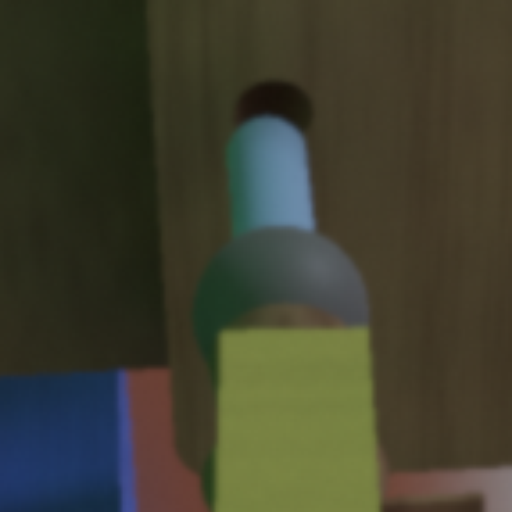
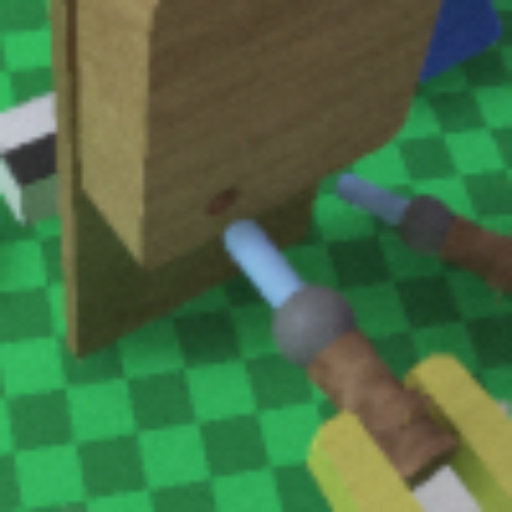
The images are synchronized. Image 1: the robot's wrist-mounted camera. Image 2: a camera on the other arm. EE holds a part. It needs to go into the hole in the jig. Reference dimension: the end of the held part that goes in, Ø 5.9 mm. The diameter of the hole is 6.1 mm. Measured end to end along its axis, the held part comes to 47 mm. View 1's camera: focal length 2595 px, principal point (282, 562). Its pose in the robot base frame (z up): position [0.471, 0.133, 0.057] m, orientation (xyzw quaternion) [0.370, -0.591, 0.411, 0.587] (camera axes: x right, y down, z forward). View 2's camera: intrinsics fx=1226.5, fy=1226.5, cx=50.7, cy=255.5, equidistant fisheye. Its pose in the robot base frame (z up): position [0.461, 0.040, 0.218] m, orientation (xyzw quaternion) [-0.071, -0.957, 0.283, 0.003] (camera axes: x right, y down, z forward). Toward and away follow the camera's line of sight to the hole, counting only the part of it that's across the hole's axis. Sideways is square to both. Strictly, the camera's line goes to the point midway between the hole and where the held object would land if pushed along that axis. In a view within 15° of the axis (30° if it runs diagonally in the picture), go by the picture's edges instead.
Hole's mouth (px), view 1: (273, 113)
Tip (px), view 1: (265, 142)
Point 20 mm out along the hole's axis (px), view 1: (288, 277)
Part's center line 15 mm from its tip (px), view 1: (276, 268)
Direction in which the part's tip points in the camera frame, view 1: [-0.06, -0.71, 0.70]
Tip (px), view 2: (236, 229)
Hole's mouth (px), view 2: (223, 201)
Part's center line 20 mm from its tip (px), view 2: (314, 326)
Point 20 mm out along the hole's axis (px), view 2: (300, 296)
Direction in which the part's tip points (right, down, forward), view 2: [-0.50, -0.72, 0.48]
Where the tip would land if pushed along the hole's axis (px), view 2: (218, 207)
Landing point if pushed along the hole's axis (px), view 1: (262, 104)

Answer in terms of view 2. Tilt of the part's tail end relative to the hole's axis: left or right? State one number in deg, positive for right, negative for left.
0.0

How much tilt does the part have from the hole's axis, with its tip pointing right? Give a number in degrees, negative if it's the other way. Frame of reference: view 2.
0.0

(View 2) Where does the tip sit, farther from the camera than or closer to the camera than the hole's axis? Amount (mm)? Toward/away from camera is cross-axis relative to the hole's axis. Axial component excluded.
0 mm

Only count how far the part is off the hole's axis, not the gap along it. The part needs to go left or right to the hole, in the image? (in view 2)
Right

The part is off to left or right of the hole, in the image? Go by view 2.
Left

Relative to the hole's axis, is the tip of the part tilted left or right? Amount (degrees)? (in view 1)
0.0°
